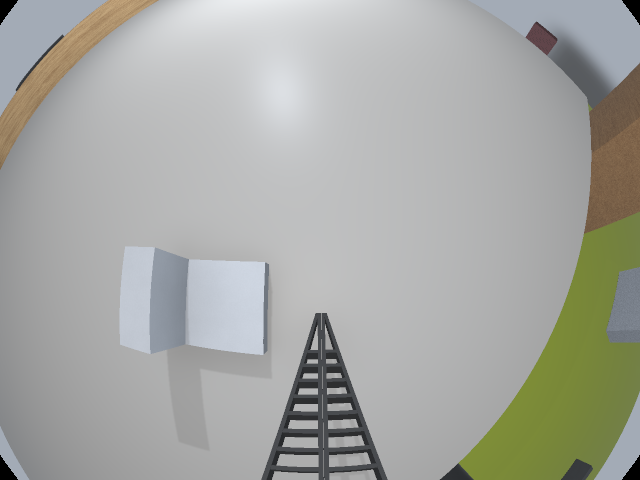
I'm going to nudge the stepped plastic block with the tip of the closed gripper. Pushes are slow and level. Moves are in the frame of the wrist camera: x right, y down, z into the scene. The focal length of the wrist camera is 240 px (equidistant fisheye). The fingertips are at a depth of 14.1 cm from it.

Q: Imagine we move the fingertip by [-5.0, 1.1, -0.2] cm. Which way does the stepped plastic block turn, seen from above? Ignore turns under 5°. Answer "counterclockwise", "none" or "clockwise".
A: clockwise
